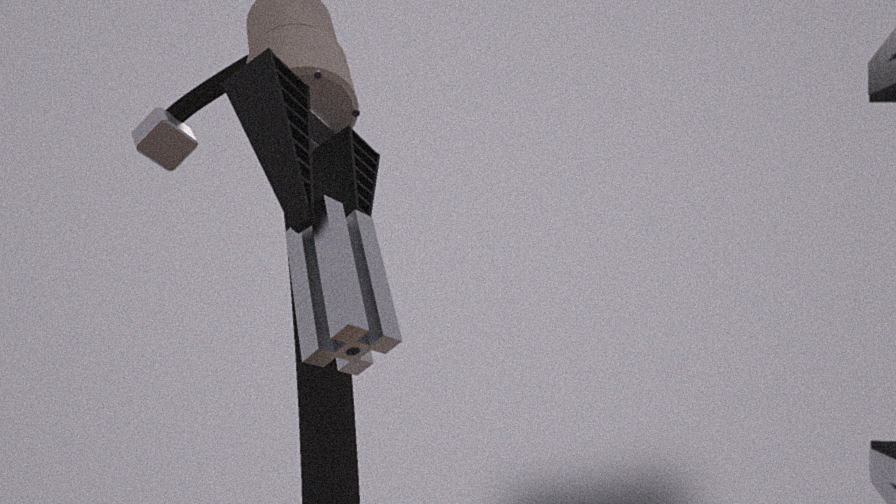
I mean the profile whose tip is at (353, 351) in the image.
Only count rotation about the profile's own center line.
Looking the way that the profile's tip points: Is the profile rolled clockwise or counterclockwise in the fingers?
clockwise

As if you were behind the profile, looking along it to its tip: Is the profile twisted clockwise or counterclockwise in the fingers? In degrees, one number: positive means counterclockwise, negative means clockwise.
-13

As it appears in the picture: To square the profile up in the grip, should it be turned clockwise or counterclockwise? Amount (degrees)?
clockwise, 13 deg

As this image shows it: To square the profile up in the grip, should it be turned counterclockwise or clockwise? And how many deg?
clockwise, 13 deg
